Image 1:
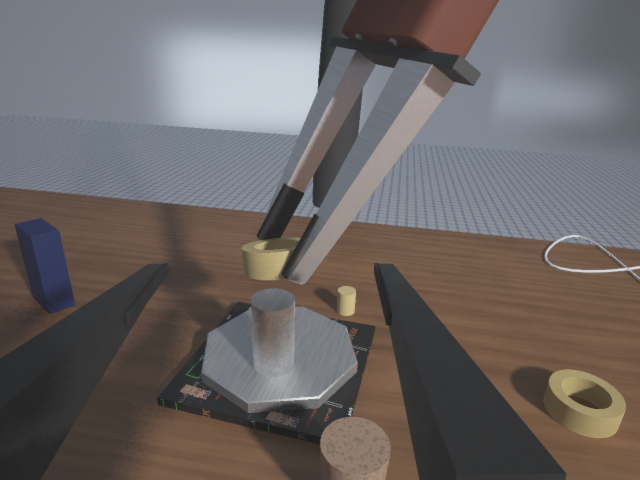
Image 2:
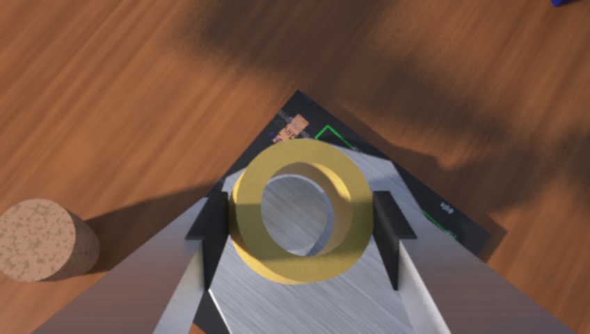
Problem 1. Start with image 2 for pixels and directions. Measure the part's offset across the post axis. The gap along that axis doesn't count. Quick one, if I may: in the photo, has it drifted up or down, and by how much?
Down, 4 mm

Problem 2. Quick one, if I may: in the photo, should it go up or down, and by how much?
Up, 4 mm

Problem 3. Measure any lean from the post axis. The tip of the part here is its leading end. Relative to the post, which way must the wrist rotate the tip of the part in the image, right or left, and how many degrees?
Right, 14 degrees

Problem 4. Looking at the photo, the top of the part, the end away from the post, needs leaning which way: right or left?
left
